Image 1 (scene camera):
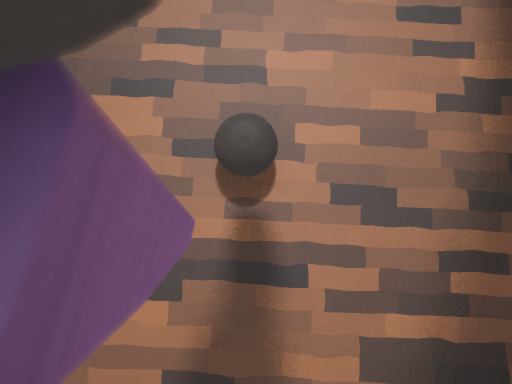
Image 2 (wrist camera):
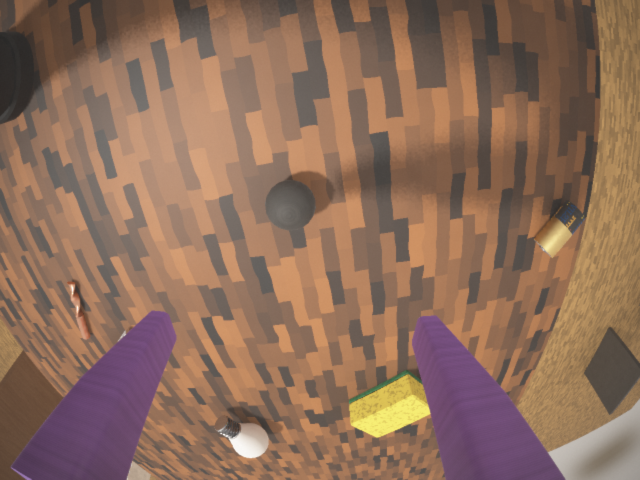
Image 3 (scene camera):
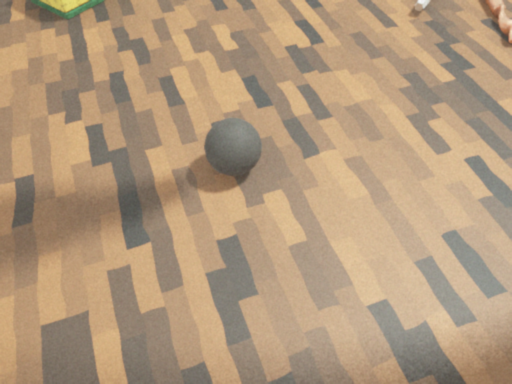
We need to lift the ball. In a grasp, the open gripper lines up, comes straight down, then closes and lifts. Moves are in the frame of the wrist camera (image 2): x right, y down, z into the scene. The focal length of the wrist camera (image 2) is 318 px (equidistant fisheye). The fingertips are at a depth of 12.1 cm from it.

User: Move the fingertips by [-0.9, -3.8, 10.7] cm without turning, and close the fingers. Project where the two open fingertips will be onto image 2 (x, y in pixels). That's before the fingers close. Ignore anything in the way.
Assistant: [223, 236] and [360, 237]

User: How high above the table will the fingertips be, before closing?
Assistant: 2.3 cm

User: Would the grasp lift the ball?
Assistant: No.
